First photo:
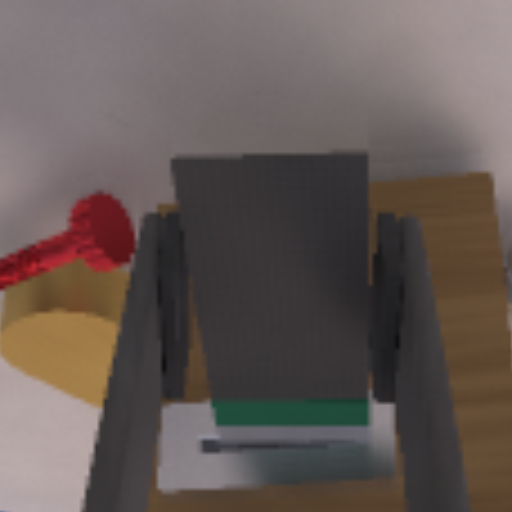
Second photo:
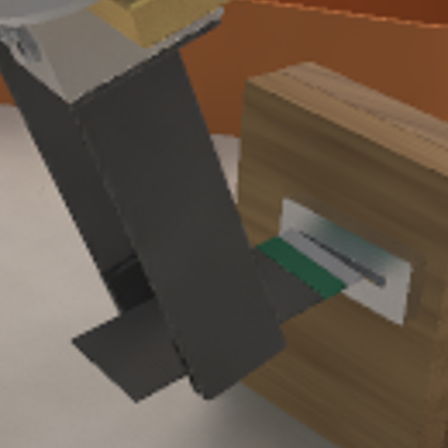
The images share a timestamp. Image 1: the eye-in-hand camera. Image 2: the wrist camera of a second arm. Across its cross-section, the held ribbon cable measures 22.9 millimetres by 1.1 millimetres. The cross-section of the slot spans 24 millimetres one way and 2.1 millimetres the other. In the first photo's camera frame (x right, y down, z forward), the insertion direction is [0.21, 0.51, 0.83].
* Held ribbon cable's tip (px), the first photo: [294, 438]
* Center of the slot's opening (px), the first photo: [274, 440]
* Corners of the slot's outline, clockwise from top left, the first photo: [199, 438], [352, 428], [352, 441], [198, 451]
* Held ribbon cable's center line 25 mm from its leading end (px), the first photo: [284, 328]
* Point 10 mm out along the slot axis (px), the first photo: [262, 411]
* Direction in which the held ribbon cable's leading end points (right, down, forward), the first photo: [0.09, 0.67, 0.74]
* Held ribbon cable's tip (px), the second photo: [326, 253]
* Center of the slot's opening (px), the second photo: [341, 260]
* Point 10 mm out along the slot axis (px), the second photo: [308, 274]
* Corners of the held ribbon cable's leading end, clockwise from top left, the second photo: [292, 227], [361, 275], [361, 280], [292, 232]
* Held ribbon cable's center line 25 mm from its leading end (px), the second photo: [230, 303]
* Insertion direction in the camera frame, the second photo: [0.64, -0.30, 0.71]
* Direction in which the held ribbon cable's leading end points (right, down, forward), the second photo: [0.73, -0.41, 0.54]
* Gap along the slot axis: 1.4 mm
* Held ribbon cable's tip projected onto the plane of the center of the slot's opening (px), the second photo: [330, 251]
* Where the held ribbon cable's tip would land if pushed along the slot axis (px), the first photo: [295, 442]
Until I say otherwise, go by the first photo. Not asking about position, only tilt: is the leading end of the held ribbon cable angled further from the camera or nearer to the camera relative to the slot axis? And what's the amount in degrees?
8 deg nearer
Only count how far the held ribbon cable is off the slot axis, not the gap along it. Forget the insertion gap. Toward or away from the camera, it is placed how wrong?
Too much toward the camera
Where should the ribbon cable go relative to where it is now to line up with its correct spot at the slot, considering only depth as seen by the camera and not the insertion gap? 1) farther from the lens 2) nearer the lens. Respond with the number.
1
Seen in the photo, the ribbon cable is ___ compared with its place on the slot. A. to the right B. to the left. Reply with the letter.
A
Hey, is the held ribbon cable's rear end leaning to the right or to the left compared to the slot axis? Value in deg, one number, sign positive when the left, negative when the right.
-10
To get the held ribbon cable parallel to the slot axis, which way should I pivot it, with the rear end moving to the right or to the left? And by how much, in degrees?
10 deg left
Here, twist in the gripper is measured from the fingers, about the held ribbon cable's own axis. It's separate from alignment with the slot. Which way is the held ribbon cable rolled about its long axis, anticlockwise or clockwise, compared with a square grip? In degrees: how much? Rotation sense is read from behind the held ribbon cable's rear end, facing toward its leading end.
1 deg clockwise
